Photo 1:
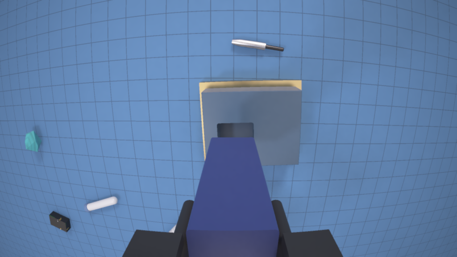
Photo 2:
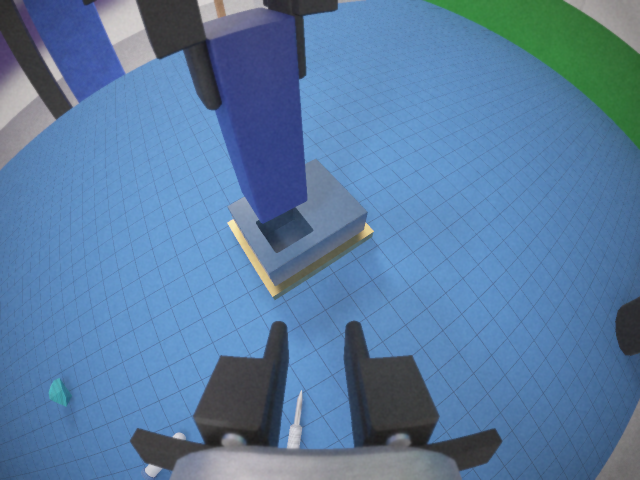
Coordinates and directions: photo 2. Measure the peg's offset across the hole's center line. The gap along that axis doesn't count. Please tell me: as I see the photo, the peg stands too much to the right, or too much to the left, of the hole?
Too much to the left

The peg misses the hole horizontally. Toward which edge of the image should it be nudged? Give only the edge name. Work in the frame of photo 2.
right

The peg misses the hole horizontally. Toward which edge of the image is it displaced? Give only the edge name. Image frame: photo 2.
left

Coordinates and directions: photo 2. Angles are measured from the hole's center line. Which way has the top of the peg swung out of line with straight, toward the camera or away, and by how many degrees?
Away from the camera, 2°

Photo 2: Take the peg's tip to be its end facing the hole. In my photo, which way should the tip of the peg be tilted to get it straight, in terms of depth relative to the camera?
Away from the camera

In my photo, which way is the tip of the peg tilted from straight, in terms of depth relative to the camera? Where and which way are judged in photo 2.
Toward the camera
